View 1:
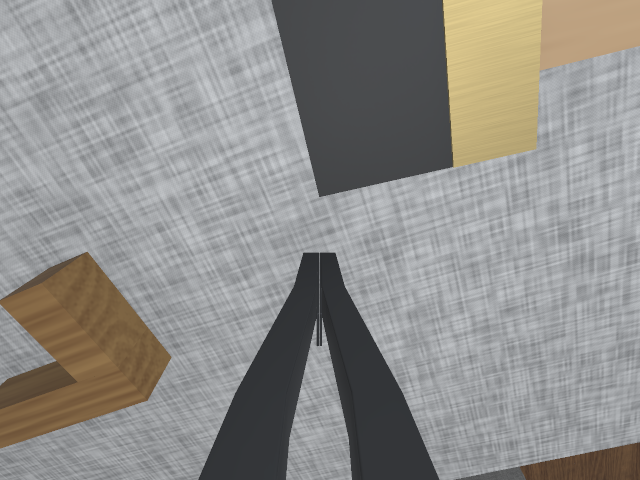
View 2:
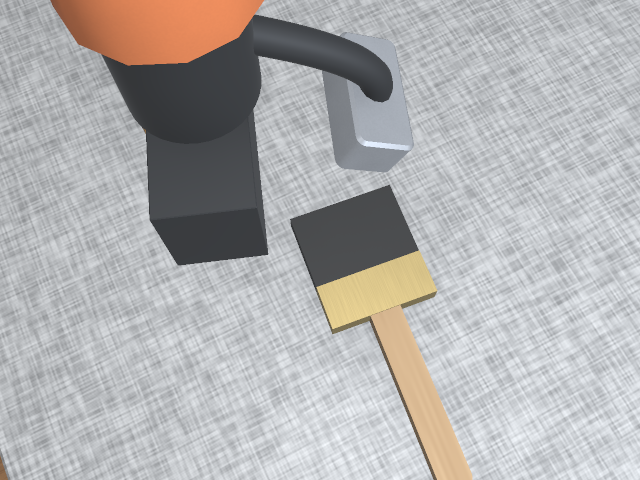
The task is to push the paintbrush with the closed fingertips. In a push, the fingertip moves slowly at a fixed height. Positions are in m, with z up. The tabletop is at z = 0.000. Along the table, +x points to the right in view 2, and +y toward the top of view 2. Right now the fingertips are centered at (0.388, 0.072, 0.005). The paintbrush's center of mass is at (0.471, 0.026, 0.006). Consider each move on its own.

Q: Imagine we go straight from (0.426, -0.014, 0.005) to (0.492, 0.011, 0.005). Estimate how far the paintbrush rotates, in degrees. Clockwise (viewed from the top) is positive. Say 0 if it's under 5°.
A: -23

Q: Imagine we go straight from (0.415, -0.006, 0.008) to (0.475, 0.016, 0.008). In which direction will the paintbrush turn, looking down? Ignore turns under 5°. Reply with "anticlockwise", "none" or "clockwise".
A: anticlockwise

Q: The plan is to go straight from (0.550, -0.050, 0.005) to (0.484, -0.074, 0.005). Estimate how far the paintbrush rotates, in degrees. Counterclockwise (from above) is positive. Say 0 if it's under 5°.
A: -17

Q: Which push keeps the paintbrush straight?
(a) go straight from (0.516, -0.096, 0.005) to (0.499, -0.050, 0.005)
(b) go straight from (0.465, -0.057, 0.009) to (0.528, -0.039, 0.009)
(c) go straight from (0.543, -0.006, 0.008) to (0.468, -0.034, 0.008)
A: (a)

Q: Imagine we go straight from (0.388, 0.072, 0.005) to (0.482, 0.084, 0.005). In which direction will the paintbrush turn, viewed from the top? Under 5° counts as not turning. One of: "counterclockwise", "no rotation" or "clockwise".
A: clockwise

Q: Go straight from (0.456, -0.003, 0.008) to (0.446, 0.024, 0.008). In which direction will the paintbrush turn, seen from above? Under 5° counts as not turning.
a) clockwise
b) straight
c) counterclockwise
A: a

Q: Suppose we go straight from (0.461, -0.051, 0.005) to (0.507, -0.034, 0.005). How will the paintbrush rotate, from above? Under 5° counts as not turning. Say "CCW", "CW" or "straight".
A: CCW

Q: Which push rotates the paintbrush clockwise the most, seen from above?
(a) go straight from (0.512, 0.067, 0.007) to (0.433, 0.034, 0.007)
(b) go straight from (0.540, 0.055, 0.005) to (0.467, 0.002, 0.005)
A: (b)

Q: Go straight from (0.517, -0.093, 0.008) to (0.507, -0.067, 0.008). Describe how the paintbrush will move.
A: It slides along with almost no turn.

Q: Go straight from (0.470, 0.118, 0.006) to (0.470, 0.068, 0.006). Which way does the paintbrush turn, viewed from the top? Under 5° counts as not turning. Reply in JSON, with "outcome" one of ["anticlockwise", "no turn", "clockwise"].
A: {"outcome": "no turn"}
